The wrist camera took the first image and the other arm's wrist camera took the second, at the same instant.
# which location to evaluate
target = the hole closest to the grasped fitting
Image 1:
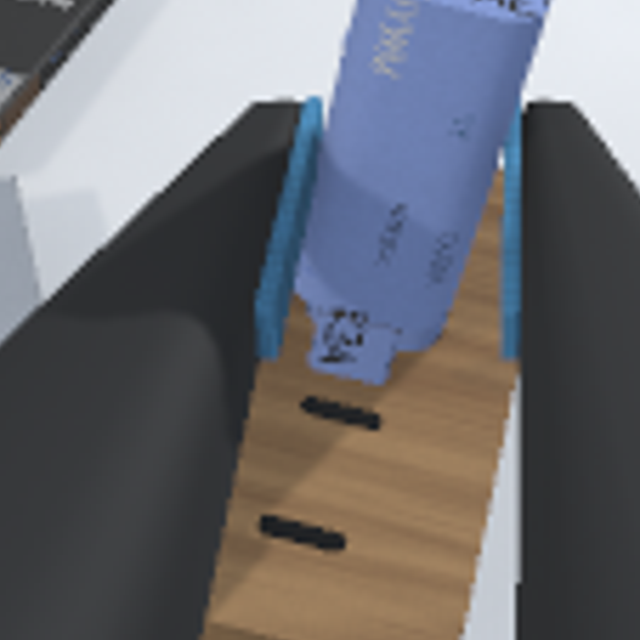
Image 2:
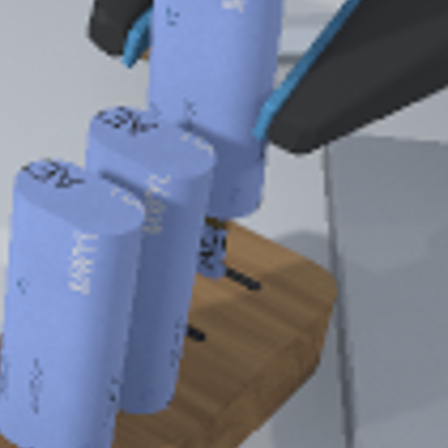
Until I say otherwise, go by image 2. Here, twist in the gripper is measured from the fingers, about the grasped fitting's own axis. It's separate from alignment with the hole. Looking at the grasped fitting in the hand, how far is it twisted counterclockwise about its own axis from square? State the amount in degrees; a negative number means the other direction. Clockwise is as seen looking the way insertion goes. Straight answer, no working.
-4
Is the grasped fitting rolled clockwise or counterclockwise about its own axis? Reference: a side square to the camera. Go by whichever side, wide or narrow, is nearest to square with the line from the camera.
clockwise
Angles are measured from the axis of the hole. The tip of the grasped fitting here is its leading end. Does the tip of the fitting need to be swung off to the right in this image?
No.
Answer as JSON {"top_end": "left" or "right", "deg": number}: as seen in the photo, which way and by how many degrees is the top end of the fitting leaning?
{"top_end": "left", "deg": 4}
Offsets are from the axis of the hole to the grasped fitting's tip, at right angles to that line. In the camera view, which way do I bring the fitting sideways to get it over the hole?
To the left
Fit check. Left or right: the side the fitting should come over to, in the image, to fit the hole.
Left
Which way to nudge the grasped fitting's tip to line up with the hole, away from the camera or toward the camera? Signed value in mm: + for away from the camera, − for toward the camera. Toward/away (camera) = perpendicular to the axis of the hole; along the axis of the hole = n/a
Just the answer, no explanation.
-2
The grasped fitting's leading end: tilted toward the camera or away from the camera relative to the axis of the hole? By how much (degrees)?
2° toward
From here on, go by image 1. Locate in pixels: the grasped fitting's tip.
(347, 370)
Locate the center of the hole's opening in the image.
(342, 413)
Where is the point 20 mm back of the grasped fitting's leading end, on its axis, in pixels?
(388, 227)
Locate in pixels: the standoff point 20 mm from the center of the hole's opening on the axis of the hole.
(365, 275)
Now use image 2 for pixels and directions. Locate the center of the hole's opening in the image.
(178, 325)
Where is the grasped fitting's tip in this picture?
(195, 268)
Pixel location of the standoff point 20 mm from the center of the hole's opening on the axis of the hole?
(199, 206)
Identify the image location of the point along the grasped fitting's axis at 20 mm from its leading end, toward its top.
(206, 138)
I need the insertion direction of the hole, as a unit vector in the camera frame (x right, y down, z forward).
[-0.07, 0.67, 0.74]
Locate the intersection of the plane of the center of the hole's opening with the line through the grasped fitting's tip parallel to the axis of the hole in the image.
(186, 318)
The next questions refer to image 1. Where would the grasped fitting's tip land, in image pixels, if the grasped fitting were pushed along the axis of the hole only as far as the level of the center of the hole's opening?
(337, 428)
